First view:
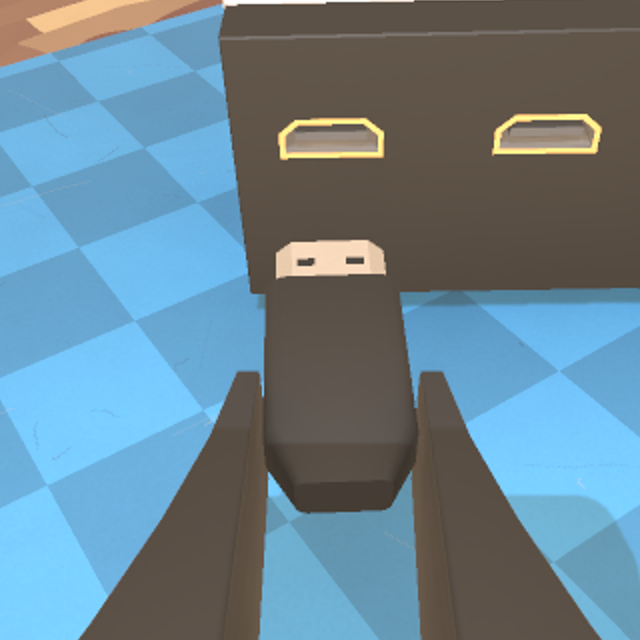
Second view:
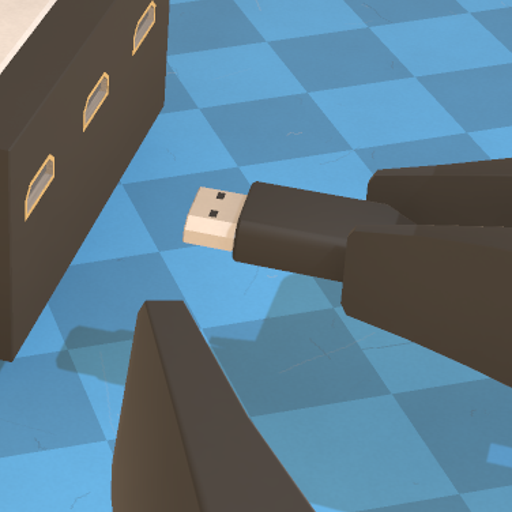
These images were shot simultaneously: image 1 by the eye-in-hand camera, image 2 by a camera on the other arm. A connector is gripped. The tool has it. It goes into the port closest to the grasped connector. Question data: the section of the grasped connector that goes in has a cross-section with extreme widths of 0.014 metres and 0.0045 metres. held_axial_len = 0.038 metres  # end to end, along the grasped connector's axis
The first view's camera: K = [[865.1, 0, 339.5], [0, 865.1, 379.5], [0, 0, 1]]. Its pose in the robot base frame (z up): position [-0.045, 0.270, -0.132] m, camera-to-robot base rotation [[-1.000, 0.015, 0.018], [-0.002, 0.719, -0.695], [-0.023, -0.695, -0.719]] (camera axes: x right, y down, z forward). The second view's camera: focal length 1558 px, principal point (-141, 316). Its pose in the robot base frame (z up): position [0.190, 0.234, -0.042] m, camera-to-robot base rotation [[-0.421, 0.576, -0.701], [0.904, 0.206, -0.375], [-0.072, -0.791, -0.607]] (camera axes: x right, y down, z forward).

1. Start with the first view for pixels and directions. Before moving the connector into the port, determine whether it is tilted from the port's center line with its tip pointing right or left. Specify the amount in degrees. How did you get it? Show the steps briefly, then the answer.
Tip at (329, 253)
30 mm back along its center line: (340, 432)
If it were straight, that would be at (326, 426)
The difference has a component of 13.7 px right
At about 9.32 px/mm, that's 13.7 / 9.32 = 1.5 mm
Its back end leans asin(1.5 / 30) = 3° that way, so its tip points left
Final answer: left, 3°
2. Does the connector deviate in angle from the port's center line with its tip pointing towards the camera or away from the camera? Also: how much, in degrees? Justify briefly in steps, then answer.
Tip at (329, 253)
30 mm back along its center line: (340, 432)
If it were straight, that would be at (326, 426)
The difference has a component of 6.1 px away from the camera
At about 6.09 px/mm, that's 6.1 / 6.09 = 1.0 mm
Its back end leans asin(1.0 / 30) = 2° that way, so its tip points towards the camera
Final answer: towards, 2°
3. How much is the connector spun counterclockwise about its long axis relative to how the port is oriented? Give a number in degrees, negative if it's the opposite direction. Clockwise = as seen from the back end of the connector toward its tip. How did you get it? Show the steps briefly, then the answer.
Across its tip, its midline runs from (275, 255) to (382, 251)
Matched to the port, that would run from (275, 256) to (382, 250)
So it's rolled about 1° clockwise
Final answer: -1
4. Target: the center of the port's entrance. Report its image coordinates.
(331, 138)
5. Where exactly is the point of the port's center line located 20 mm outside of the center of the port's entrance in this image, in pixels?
(329, 214)
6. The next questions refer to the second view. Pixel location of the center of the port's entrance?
(40, 183)
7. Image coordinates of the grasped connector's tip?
(192, 210)
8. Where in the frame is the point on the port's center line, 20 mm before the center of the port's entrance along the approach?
(144, 202)
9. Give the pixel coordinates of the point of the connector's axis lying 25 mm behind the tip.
(334, 237)
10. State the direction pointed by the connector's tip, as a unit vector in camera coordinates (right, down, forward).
[-0.93, -0.21, 0.32]
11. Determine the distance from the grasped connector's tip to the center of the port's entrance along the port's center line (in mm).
28.8 mm
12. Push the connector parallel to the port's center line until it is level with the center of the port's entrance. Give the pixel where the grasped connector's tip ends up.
(40, 183)
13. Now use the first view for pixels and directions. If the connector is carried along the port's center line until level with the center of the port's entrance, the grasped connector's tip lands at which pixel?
(331, 138)
